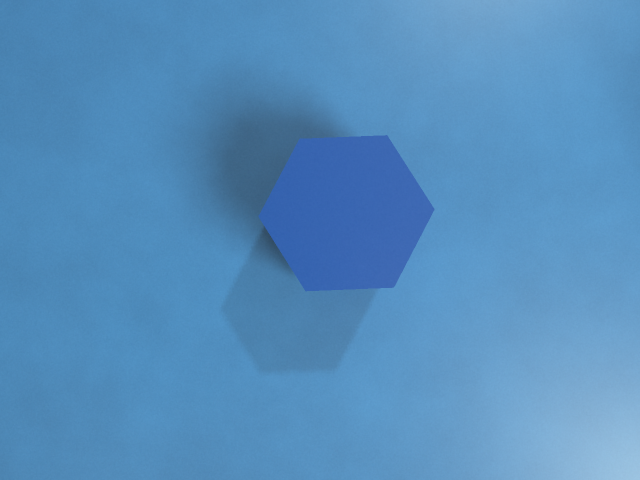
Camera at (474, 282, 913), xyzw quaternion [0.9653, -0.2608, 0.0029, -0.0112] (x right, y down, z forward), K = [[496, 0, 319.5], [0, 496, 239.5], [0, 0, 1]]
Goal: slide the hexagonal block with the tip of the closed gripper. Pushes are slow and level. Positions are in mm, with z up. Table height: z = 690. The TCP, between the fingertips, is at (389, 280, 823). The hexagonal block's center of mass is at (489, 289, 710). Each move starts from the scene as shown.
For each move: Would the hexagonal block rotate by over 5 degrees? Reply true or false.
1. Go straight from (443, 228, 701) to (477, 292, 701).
true
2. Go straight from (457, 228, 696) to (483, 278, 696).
false
